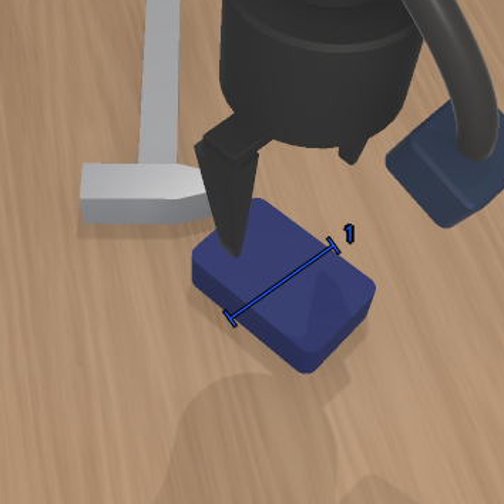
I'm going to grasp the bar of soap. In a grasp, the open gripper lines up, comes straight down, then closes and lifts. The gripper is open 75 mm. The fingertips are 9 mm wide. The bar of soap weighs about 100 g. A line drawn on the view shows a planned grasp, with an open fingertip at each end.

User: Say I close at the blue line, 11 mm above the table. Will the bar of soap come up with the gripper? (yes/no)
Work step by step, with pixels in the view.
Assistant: Open fingertips: (229, 318) and (333, 245)
Way in: clear.
The fingers overlap it by 15 mm from their tips.
Width at the pads: 57 mm
Once gripped, the pads press on it about 5° from head-on.
Weight: about 100 g
Center of mass: (280, 282), 1 mm horizontally from the middle of where it's gripped
The pads can hold that.
Answer: yes
